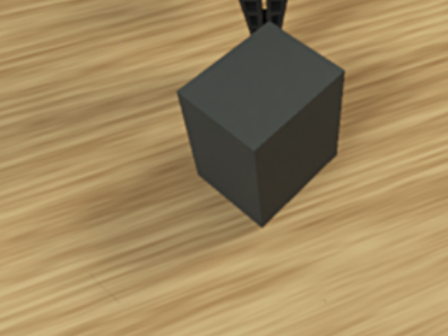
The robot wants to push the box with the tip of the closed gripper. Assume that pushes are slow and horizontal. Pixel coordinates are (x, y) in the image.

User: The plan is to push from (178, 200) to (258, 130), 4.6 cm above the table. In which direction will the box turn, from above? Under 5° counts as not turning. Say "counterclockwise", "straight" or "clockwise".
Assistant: straight
